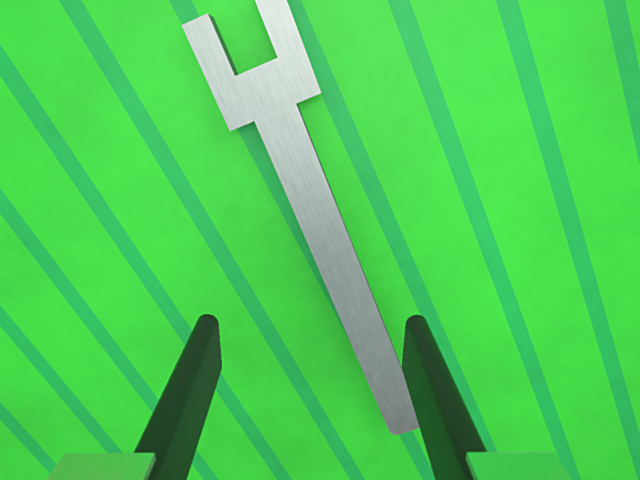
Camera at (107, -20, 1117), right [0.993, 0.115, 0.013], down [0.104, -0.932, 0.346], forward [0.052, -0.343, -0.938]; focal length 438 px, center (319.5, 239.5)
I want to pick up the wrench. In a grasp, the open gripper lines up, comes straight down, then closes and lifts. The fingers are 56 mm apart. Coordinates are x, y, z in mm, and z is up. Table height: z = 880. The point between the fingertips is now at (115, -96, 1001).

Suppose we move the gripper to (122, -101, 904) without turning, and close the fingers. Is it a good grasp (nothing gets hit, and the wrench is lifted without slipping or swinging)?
No

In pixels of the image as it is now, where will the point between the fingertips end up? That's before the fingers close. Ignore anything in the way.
(326, 247)

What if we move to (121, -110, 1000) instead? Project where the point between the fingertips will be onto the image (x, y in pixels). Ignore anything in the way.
(327, 379)

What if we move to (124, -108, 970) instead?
(331, 326)
